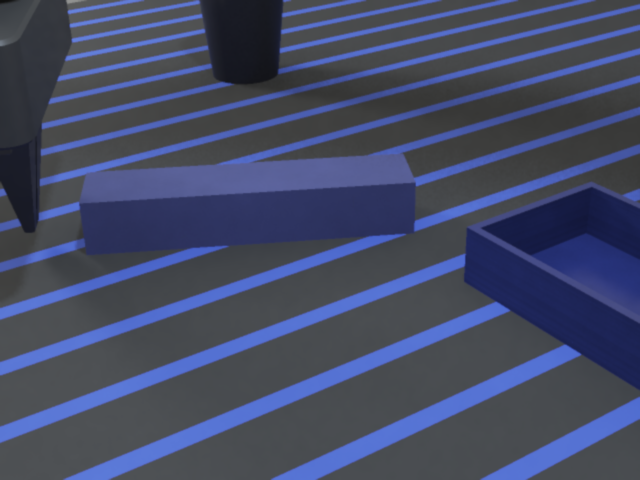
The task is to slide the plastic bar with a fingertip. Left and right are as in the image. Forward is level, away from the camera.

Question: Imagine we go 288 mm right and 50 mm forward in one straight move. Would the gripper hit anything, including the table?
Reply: Yes
